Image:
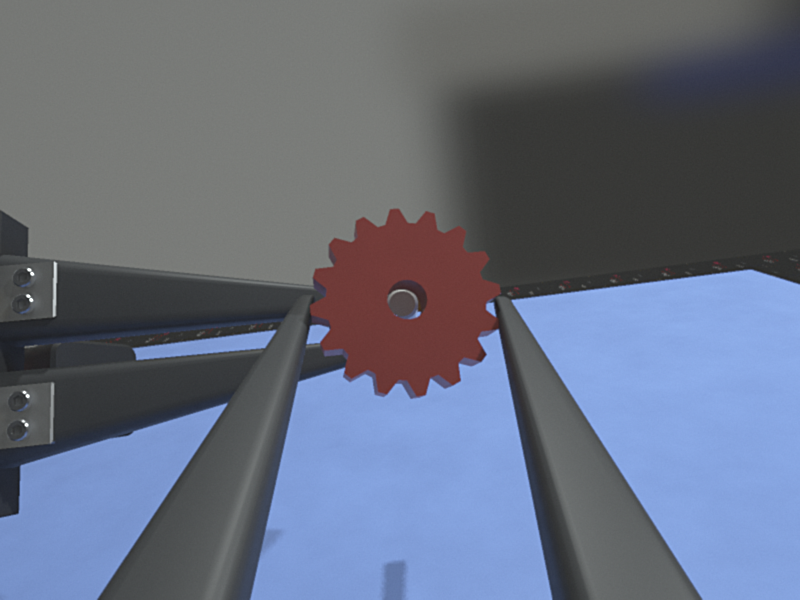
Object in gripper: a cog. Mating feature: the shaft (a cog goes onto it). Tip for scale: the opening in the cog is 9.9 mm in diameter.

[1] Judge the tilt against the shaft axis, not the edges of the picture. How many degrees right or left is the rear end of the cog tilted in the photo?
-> 6.8° right.
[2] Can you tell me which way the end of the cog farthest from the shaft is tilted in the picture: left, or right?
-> Right
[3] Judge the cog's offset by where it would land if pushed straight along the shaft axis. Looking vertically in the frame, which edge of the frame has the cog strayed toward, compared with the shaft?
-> The bottom edge
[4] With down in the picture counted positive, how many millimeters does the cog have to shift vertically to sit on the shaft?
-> -2.5 mm
